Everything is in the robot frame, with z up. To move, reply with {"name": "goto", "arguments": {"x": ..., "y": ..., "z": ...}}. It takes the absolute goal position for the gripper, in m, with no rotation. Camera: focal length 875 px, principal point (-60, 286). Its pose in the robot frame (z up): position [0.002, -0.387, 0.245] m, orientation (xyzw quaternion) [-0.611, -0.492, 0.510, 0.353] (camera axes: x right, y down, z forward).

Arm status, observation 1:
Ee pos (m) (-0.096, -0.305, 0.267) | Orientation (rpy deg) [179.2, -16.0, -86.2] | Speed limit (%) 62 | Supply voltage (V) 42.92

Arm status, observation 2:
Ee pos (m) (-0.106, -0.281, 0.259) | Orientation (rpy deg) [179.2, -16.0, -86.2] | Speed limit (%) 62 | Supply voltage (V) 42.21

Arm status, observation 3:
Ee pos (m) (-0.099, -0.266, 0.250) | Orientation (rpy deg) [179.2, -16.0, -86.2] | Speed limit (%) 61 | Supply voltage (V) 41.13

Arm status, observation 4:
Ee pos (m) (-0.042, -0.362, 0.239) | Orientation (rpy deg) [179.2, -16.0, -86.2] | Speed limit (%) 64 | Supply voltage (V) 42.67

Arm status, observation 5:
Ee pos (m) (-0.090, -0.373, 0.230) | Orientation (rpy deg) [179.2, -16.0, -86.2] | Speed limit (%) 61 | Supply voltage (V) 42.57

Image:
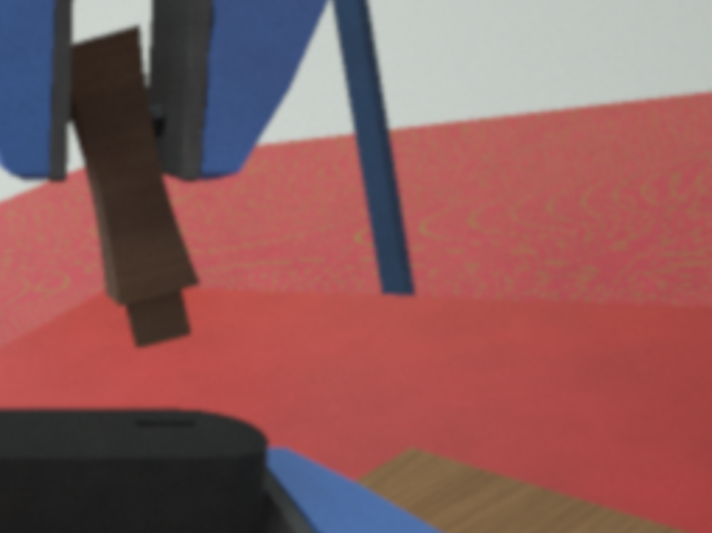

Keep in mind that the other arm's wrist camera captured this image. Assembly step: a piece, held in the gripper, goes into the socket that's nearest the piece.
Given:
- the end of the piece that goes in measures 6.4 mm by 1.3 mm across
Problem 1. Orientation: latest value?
[179.2, -16.0, -86.2]

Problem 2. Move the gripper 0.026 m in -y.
{"name": "goto", "arguments": {"x": -0.090, "y": -0.399, "z": 0.230}}

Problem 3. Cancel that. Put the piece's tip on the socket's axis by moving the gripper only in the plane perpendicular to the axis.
{"name": "goto", "arguments": {"x": -0.089, "y": -0.373, "z": 0.230}}
